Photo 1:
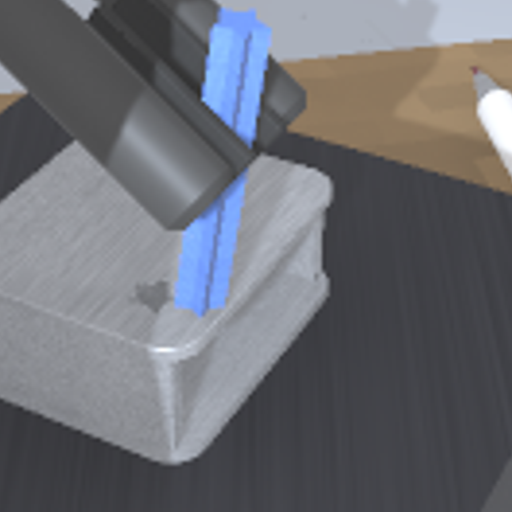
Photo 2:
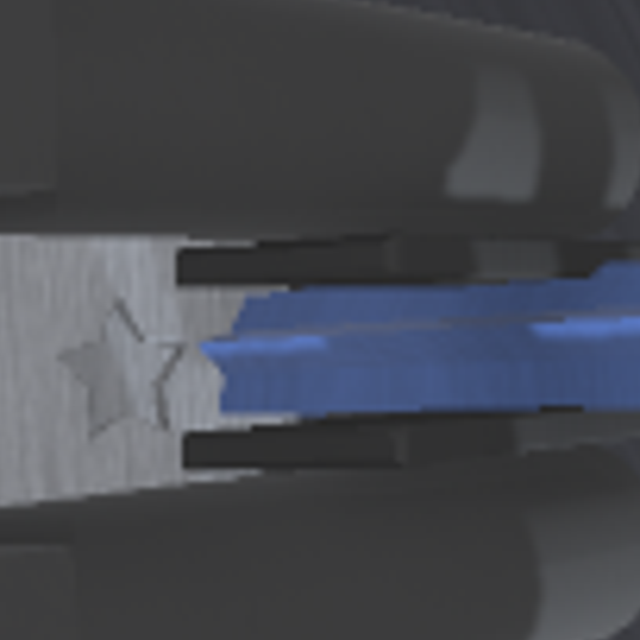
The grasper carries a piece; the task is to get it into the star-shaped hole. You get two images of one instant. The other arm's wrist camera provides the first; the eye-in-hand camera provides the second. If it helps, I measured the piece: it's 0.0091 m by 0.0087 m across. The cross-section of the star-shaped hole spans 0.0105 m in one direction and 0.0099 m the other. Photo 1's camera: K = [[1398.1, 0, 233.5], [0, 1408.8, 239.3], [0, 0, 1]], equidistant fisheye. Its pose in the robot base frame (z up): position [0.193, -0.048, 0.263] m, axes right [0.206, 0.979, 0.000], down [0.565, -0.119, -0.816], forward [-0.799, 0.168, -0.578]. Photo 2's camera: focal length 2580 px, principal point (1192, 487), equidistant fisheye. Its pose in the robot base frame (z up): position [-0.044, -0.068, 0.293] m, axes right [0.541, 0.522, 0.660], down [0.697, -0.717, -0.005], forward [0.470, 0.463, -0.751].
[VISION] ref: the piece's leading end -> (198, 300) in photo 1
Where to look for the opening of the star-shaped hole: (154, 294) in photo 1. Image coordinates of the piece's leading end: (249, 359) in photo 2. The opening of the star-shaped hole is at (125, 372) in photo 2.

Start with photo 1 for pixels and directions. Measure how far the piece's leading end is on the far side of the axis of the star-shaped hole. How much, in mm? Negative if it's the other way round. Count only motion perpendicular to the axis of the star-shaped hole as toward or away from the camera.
-4.7

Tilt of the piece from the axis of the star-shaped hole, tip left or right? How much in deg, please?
Left, 7°

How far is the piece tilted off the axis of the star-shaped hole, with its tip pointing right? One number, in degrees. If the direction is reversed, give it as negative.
-7

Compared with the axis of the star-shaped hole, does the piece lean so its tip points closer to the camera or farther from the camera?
Farther

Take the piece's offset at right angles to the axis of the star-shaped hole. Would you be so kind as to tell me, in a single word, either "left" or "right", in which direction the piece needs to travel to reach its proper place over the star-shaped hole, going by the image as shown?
left

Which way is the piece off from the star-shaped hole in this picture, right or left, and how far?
Right, 8.0 mm
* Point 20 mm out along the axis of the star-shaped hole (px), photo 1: (150, 203)
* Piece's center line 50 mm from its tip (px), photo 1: (233, 71)
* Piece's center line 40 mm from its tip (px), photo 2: (566, 345)
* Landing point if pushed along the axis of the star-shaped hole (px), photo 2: (240, 361)
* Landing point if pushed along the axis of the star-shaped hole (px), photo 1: (198, 309)

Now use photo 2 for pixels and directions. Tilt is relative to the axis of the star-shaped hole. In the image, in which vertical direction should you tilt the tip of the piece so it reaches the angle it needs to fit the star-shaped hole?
Down

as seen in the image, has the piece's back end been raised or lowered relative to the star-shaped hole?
it's been lowered.
